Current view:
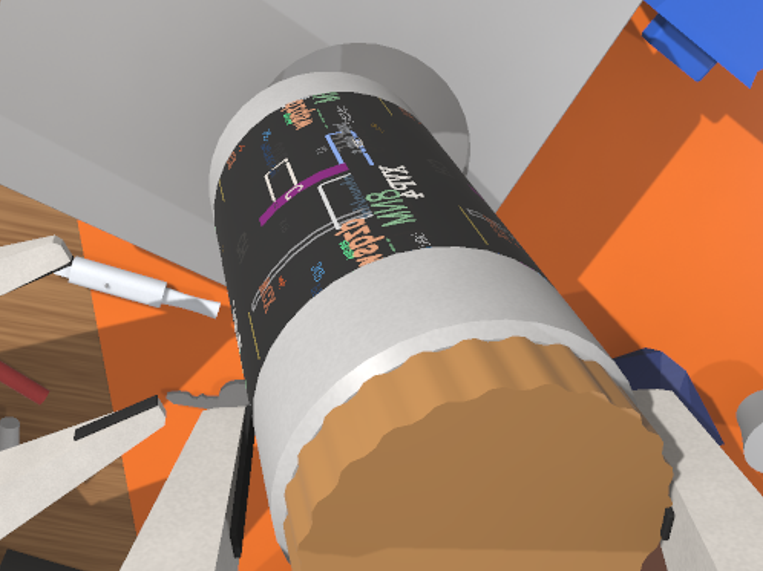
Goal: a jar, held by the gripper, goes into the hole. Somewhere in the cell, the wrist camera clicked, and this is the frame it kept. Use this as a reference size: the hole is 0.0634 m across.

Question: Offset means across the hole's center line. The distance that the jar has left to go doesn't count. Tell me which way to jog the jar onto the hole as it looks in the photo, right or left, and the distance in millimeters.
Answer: Right, 10.1 millimeters

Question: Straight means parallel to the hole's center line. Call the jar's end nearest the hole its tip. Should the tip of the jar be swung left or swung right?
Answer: It should be swung right.

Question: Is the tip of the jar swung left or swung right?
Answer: It's swung left.

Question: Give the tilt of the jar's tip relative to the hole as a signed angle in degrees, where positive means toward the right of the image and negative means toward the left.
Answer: -12°

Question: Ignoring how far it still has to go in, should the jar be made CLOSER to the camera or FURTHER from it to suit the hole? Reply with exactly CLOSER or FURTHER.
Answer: CLOSER

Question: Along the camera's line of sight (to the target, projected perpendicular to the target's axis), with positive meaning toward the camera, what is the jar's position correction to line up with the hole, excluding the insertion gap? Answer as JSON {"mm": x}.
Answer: {"mm": 3.9}

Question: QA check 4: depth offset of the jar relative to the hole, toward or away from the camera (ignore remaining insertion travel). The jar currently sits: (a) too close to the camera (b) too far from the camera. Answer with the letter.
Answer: b
